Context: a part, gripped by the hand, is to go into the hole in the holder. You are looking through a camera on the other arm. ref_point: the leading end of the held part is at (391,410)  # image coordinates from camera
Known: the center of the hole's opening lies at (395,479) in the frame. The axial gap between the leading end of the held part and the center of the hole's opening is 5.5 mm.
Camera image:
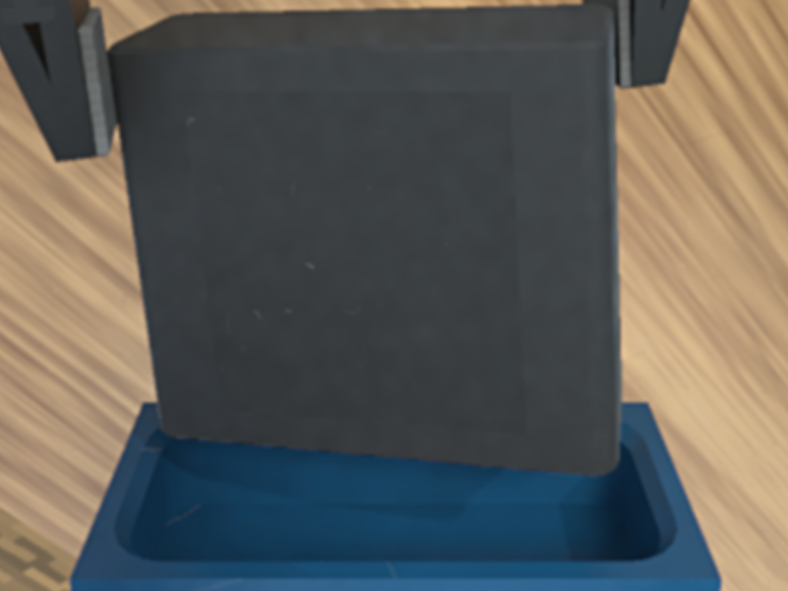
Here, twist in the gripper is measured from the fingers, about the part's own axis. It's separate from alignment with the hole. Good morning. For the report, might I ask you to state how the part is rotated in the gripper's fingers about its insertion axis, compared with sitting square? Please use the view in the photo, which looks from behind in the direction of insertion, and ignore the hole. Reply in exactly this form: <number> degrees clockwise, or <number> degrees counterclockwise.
25 degrees clockwise
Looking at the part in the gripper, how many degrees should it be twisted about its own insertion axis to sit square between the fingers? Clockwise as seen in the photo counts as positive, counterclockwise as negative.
-25°
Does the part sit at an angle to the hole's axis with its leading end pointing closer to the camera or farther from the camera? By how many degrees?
0°
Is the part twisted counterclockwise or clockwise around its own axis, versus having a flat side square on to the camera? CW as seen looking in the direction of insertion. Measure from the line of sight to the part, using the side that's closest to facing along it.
clockwise
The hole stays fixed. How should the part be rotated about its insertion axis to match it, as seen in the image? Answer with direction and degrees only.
counterclockwise 14 degrees
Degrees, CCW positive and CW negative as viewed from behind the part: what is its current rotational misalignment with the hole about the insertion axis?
-14°
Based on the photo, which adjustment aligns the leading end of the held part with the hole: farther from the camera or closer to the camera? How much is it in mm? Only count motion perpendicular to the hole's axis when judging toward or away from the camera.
closer, 6.0 mm
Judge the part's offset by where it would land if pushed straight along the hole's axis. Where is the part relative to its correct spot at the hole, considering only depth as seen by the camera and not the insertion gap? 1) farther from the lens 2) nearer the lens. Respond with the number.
1
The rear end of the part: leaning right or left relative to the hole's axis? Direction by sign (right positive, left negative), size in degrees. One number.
-4
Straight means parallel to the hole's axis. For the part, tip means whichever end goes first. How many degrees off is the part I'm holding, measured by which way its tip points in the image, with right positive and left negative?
4°
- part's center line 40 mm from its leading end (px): (366,106)
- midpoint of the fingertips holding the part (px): (367,107)
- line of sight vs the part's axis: 57°
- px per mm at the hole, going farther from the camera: 5.4
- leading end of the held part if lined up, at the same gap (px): (395,439)
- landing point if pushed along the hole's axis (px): (391,448)
